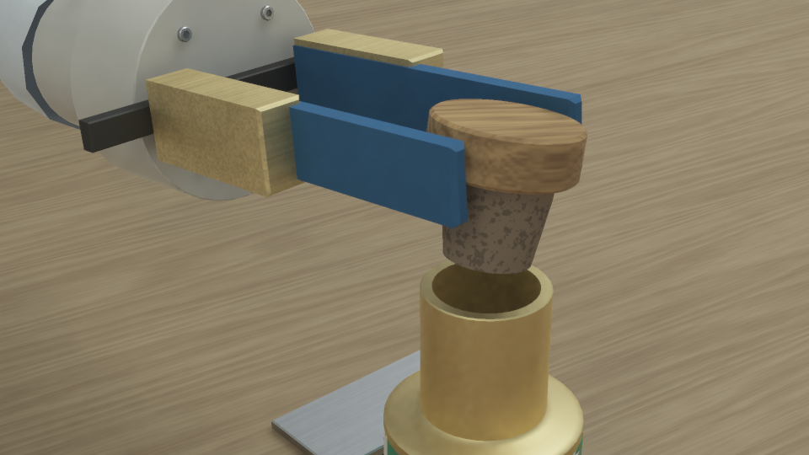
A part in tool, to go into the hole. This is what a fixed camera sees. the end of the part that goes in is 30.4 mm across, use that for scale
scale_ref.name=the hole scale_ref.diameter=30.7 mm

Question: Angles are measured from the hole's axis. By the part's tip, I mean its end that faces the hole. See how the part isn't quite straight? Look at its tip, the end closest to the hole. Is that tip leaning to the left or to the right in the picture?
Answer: Left

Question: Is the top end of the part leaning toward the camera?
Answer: No

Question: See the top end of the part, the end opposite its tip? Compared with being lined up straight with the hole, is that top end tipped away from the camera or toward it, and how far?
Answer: Away from the camera, 8 degrees.

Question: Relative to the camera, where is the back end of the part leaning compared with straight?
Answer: Away from the camera
